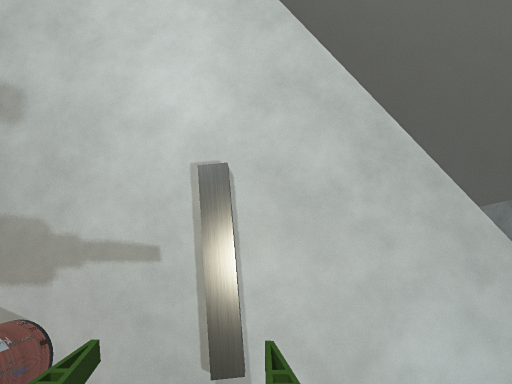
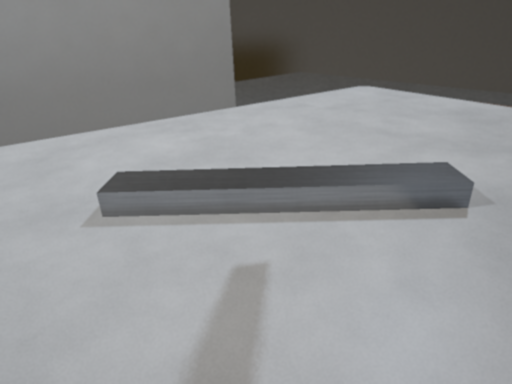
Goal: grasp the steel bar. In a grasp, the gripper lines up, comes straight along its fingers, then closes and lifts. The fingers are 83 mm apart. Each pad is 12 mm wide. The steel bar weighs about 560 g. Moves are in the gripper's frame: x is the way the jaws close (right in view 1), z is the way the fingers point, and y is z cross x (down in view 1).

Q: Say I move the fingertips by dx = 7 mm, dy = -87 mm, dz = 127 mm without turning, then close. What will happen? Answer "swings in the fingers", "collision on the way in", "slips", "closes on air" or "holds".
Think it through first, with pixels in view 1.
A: Open fingertips: (174, 163) and (270, 164)
Their height above the table: 36 mm
Way in: clear.
Between the pads: nothing. They close 22 mm short of it.
Answer: closes on air
